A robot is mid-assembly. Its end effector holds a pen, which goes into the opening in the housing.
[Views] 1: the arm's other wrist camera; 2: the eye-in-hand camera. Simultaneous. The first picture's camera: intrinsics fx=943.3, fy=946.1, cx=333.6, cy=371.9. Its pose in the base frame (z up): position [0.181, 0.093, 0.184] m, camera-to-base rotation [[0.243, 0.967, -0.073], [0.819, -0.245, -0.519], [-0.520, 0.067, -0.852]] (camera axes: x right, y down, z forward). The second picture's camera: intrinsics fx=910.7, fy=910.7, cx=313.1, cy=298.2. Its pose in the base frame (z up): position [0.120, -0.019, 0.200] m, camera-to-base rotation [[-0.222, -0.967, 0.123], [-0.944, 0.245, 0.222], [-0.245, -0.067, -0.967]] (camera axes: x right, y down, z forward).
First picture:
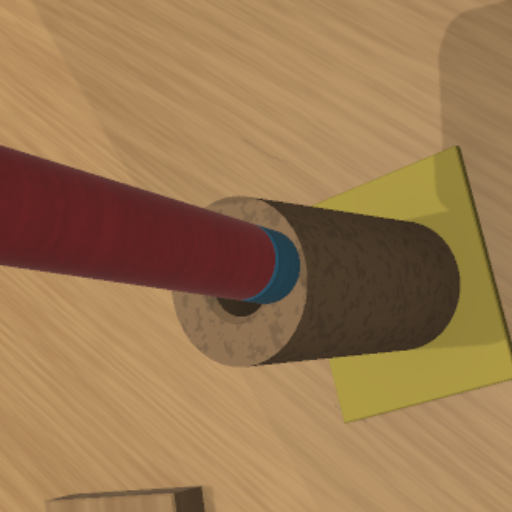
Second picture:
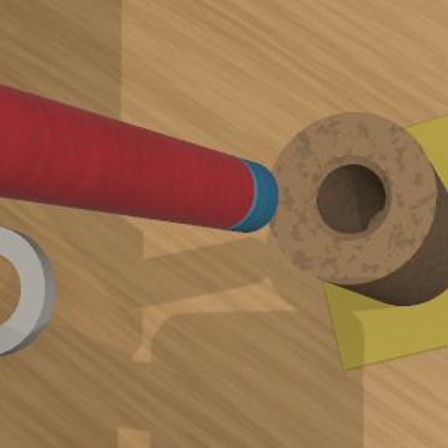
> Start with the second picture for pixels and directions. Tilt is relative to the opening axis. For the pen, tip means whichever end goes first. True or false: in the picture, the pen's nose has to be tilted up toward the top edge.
False
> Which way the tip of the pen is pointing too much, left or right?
It points too much to the right.
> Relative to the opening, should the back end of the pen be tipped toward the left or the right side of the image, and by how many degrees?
Toward the right side, 9 degrees
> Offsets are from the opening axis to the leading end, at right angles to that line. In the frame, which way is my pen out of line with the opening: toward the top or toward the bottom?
bottom
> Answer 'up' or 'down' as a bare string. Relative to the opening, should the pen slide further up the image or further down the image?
up
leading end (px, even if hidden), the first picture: [269, 267]
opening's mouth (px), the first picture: [236, 282]
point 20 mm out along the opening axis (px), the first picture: [151, 280]
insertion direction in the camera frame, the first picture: [0.52, -0.07, 0.85]
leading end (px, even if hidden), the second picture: [249, 197]
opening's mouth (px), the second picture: [349, 197]
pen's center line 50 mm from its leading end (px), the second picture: [24, 147]
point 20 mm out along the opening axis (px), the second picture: [318, 172]
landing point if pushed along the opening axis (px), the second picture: [267, 208]
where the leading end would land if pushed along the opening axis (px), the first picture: [305, 269]
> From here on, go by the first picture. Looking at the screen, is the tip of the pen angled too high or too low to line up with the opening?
Too low
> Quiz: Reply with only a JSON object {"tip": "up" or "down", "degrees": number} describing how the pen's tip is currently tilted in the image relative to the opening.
{"tip": "down", "degrees": 4}
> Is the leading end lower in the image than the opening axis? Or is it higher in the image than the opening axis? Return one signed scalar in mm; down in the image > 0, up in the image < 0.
-2.4
